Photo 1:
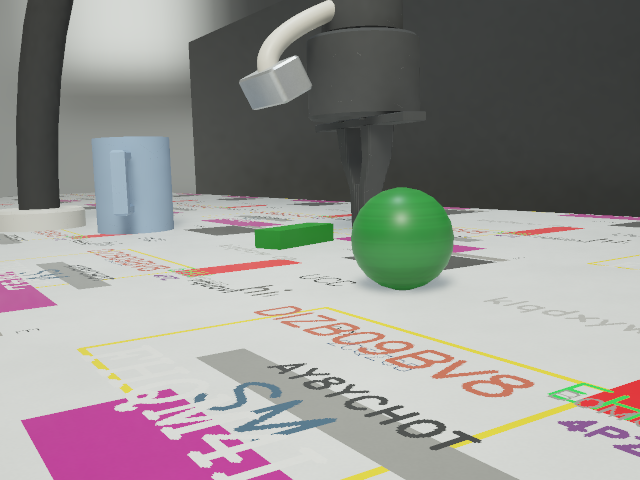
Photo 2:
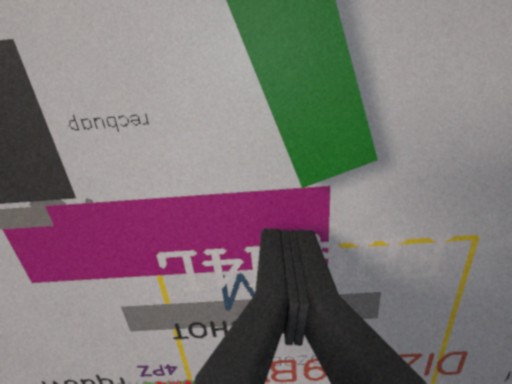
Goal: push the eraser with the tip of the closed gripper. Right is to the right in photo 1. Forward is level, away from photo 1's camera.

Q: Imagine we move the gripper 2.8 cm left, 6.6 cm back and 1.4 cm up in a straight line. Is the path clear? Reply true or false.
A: true
